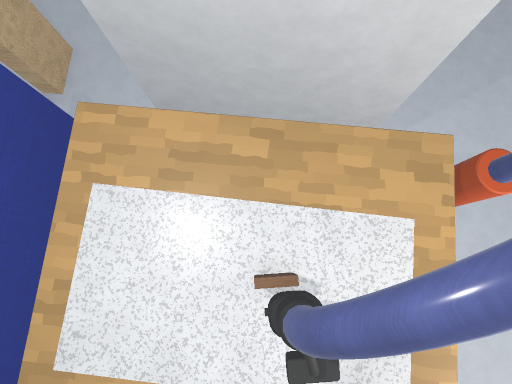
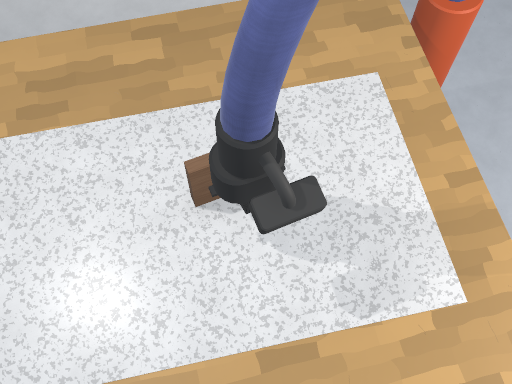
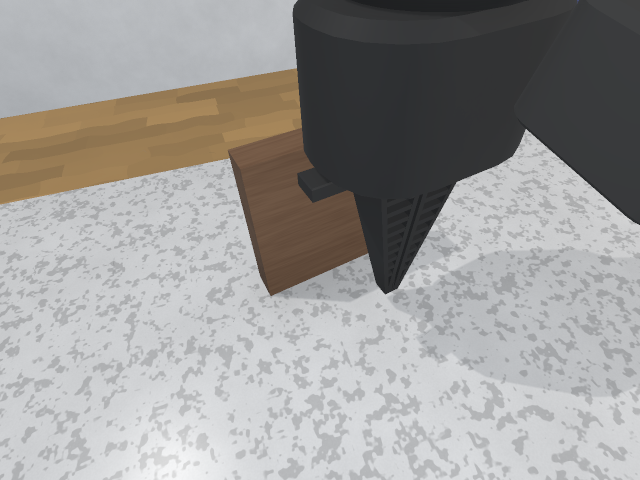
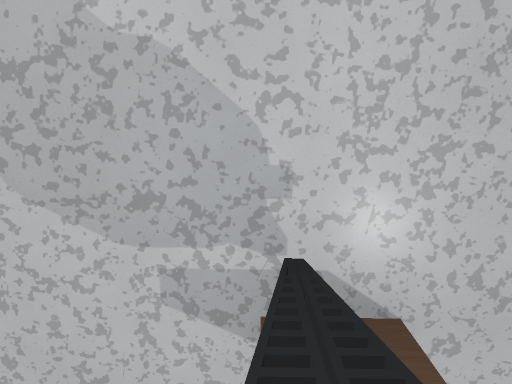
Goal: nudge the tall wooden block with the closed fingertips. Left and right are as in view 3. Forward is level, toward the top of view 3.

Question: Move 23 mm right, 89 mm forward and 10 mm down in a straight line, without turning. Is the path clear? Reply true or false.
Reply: false
